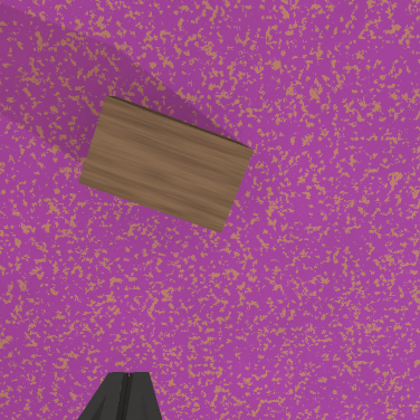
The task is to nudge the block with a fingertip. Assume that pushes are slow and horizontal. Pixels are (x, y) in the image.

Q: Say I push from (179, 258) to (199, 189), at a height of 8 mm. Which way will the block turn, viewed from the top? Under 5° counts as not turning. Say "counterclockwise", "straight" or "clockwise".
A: counterclockwise
